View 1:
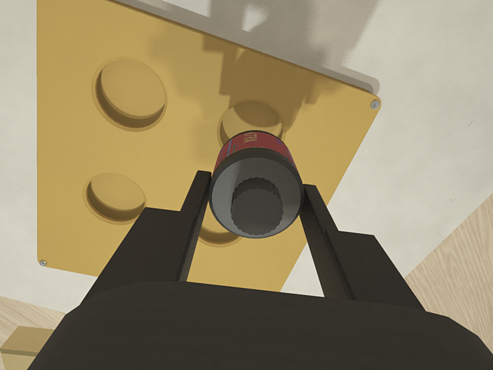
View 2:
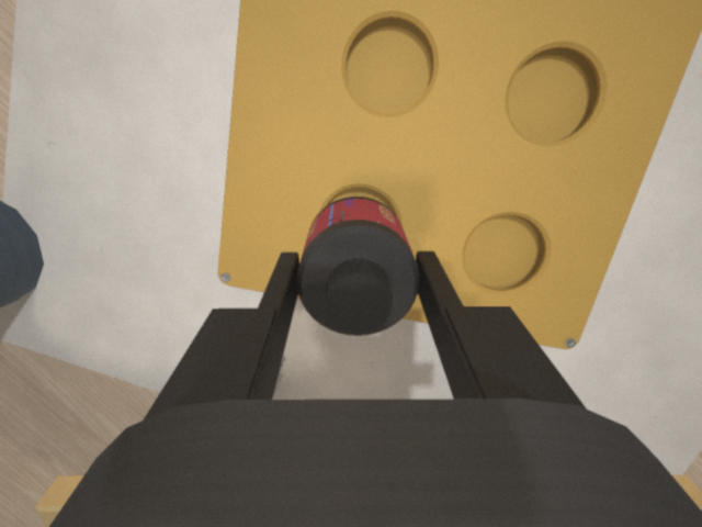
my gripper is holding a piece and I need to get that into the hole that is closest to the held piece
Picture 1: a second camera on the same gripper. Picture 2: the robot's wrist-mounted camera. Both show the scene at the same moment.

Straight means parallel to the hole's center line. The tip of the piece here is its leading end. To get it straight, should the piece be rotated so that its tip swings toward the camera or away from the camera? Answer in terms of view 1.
Toward the camera
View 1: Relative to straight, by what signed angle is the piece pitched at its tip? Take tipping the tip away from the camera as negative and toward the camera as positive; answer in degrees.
-7°
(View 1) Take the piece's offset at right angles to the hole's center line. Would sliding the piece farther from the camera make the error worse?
Yes
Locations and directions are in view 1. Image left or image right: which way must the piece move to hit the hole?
Image right
